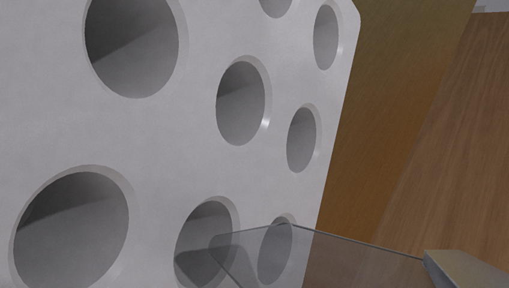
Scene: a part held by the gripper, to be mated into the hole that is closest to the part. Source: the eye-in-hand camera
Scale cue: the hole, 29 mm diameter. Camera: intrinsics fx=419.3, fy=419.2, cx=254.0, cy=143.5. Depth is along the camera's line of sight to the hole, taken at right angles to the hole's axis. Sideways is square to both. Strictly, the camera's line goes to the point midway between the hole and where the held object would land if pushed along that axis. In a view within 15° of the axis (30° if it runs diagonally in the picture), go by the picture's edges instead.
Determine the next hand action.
It's lined up and straight, so slide it straight in.
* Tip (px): [214, 245]
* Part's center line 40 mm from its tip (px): [329, 283]
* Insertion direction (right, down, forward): [-0.82, -0.13, 0.55]
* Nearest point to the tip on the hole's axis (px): [212, 246]
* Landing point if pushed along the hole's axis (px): [212, 244]
